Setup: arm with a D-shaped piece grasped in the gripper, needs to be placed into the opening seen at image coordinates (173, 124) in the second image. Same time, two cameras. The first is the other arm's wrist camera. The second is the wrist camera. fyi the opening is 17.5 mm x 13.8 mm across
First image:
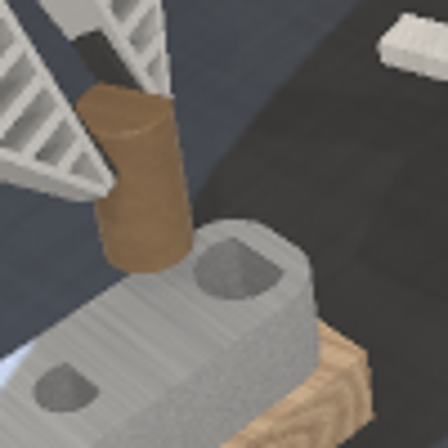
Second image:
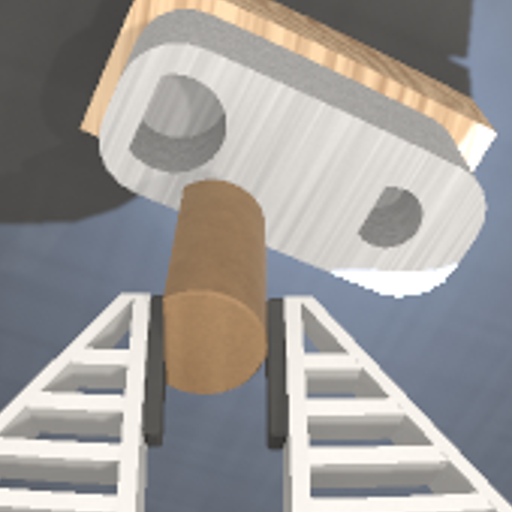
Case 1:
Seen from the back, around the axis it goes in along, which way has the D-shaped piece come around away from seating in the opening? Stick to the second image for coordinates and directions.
Counterclockwise
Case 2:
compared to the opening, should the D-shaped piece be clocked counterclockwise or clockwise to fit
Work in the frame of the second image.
clockwise
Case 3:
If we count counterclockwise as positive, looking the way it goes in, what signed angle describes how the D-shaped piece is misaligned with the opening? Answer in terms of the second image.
24°
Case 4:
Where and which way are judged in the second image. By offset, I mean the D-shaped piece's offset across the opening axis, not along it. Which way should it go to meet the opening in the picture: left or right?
Left
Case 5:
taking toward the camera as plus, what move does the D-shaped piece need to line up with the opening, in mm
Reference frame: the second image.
+13 mm
